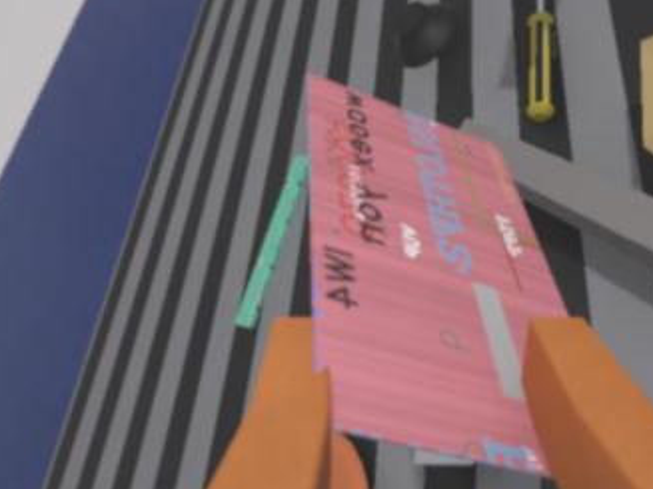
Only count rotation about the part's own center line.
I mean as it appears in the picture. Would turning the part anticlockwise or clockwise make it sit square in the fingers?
Anticlockwise
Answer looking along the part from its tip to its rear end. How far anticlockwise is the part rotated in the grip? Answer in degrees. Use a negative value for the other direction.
25
